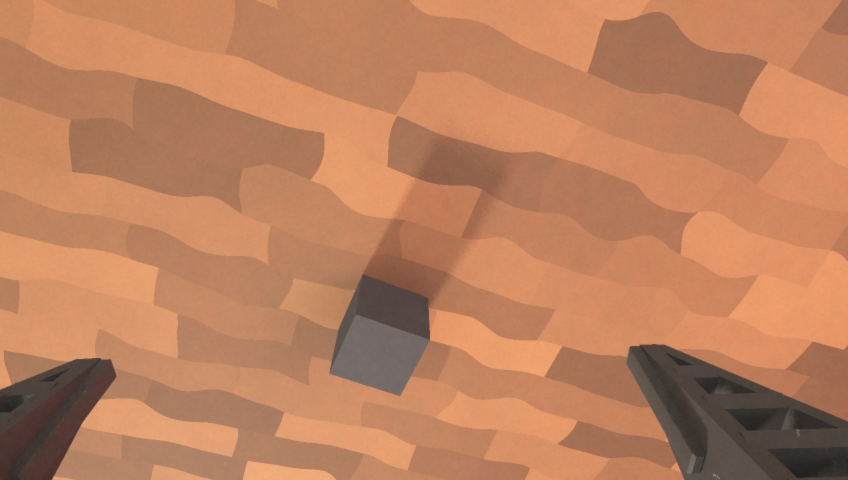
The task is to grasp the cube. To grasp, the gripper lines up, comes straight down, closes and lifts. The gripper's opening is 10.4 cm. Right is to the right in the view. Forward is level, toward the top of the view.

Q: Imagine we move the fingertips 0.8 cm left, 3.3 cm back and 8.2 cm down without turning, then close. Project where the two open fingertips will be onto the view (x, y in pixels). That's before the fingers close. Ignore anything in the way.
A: (228, 293) and (512, 286)

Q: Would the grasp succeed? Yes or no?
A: No
